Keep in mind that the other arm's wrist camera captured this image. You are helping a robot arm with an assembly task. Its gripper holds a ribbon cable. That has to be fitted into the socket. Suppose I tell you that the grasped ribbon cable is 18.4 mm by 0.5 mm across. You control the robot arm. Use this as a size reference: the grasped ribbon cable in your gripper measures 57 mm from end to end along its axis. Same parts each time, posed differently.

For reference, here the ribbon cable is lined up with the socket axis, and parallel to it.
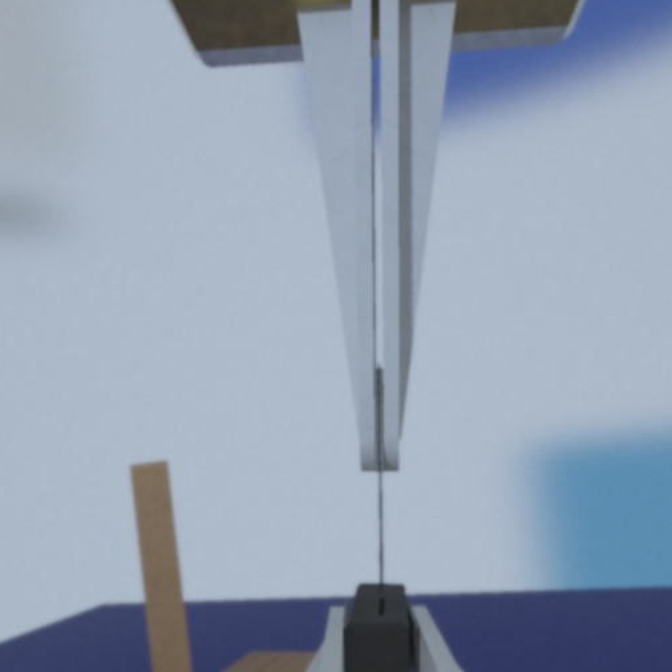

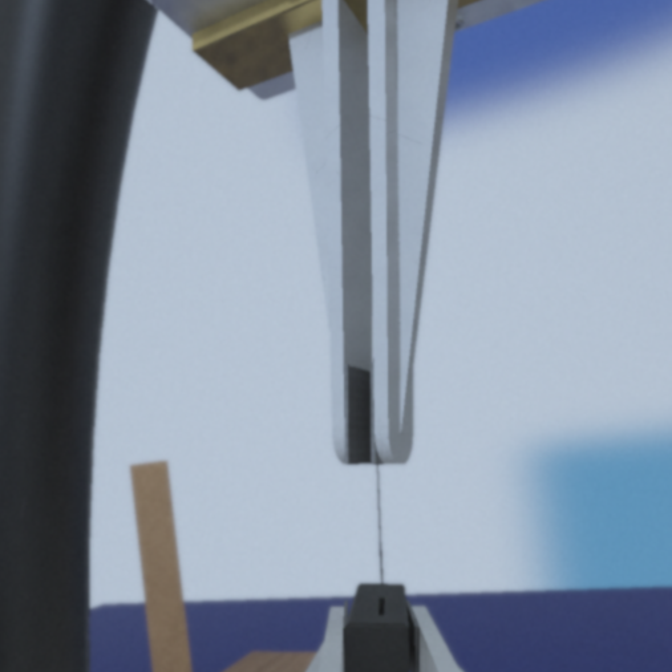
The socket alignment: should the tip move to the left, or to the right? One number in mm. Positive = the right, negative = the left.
0.0

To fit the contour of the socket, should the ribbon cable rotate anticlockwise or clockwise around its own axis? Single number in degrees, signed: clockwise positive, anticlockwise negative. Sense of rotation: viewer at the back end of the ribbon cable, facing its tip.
2.4

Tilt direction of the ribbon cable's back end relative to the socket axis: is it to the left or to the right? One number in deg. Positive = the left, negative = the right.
1.6

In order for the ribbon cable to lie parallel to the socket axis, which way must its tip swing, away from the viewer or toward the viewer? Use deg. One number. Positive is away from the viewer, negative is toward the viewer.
4.2

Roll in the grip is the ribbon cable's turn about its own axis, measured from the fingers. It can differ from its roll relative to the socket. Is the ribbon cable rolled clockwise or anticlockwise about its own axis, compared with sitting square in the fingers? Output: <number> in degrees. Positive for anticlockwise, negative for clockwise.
25.5

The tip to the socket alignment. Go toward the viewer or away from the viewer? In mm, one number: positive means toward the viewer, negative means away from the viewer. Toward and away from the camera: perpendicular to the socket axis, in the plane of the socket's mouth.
0.0
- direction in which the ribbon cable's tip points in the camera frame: [0.03, 0.99, -0.10]

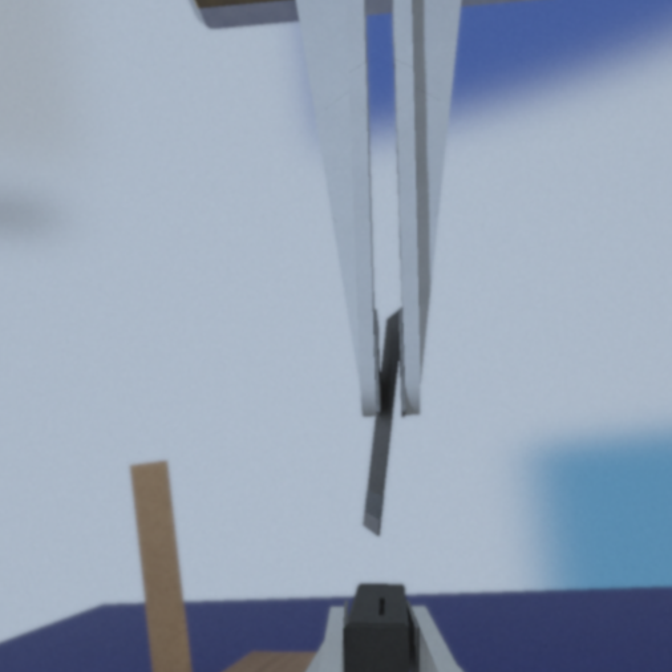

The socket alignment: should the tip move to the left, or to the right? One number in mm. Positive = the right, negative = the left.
2.7

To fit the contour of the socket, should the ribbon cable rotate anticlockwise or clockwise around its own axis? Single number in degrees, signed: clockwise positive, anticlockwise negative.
15.2

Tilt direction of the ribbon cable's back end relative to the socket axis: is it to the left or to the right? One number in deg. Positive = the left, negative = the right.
-7.0

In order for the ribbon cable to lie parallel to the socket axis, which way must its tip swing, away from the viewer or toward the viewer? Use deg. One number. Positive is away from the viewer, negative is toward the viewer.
-0.9

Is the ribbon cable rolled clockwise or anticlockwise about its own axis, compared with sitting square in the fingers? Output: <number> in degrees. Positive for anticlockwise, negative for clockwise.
15.1

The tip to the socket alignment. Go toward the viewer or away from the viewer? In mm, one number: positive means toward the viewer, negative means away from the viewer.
-1.0
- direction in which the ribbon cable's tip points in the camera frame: [-0.11, 0.99, 0.00]

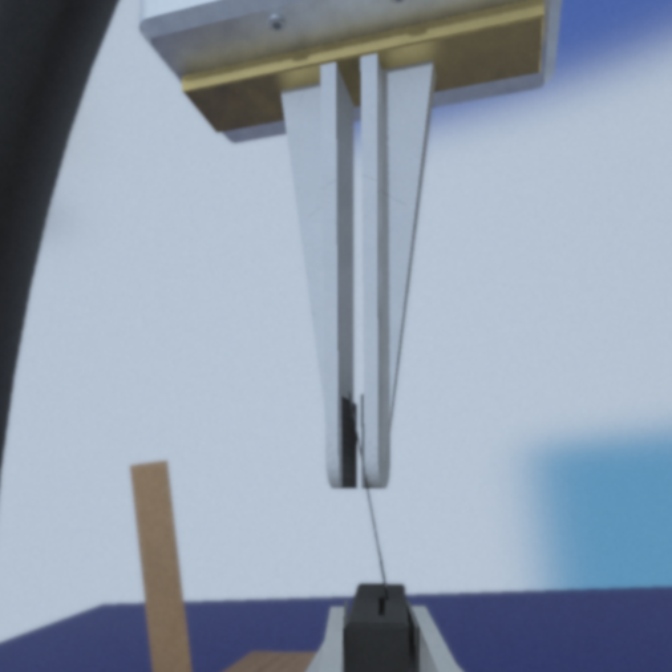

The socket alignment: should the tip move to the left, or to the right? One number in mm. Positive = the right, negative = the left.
-1.4

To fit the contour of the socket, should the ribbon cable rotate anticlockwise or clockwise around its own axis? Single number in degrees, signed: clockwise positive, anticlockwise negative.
2.3

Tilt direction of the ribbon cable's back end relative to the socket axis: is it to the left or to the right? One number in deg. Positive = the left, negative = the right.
10.0

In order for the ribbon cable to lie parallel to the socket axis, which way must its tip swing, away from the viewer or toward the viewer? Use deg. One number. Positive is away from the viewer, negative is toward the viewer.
0.1

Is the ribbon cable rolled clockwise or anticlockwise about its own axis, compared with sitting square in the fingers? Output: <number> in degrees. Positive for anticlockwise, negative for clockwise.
13.3

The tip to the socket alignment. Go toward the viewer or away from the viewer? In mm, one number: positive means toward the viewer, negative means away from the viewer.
13.6
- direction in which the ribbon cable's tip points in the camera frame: [0.18, 0.98, -0.04]

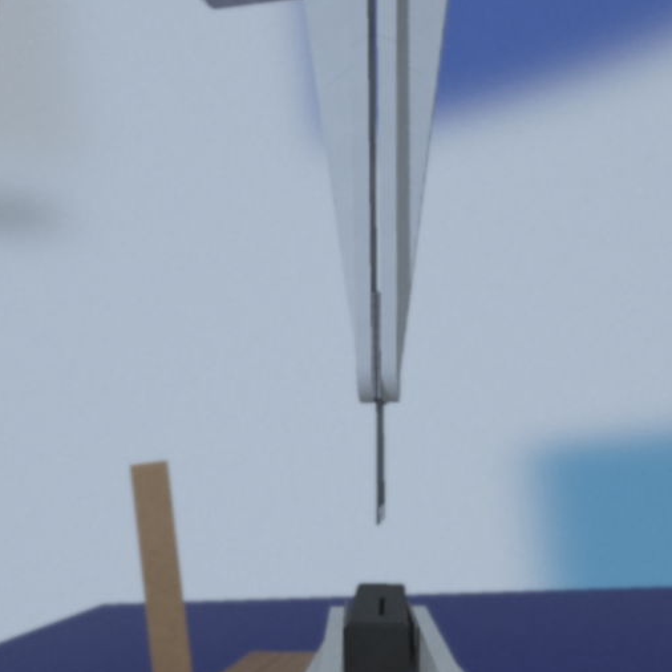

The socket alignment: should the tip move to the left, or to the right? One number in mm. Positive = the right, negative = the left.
-0.1

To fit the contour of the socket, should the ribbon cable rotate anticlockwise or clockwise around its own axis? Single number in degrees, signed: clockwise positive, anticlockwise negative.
-3.8

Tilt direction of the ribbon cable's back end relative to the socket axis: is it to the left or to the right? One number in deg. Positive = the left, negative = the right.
0.0

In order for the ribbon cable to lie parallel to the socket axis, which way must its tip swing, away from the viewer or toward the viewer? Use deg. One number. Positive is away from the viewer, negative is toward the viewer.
0.0

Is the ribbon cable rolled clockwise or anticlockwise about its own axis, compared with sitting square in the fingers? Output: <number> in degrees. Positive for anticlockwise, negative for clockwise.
0.0

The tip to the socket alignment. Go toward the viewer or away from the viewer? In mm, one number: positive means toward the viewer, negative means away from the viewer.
-5.1
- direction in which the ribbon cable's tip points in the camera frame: [0.01, 1.00, -0.03]
